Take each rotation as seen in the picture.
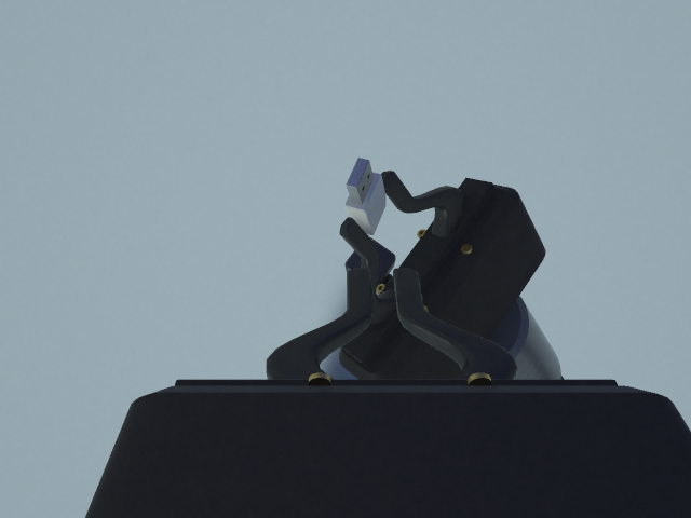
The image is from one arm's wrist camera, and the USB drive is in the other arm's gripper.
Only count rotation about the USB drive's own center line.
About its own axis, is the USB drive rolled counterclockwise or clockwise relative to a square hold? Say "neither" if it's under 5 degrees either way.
counterclockwise

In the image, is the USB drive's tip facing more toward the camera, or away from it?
toward
